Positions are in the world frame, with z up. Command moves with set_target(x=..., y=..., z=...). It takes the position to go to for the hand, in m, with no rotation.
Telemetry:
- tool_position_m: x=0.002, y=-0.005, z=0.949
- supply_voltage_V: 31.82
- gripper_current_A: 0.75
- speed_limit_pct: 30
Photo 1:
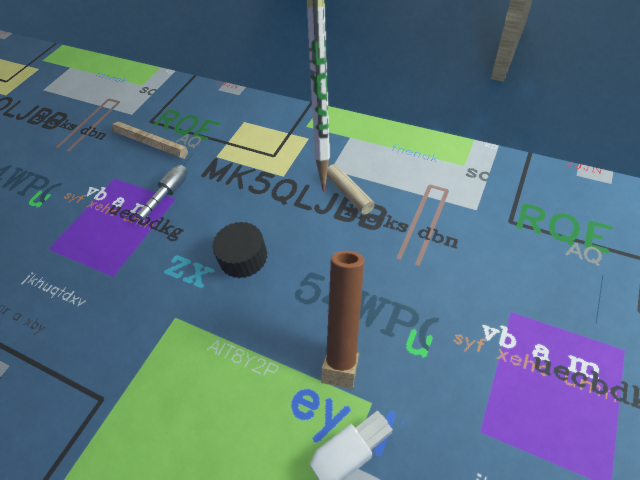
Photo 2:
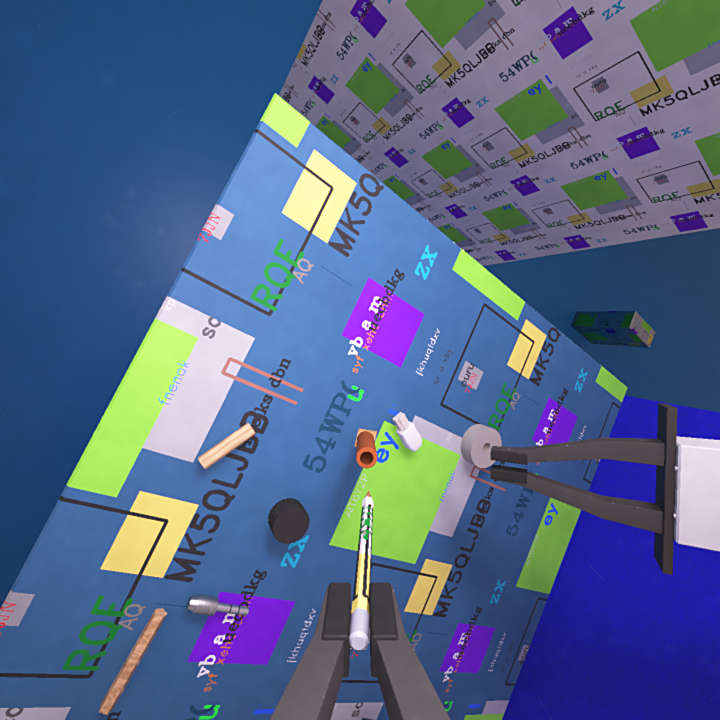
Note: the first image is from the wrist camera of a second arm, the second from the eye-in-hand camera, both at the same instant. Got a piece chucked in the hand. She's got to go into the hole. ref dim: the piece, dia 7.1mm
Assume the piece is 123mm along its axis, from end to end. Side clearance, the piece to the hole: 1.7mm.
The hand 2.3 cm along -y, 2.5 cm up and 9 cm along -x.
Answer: set_target(x=-0.088, y=-0.028, z=0.974)
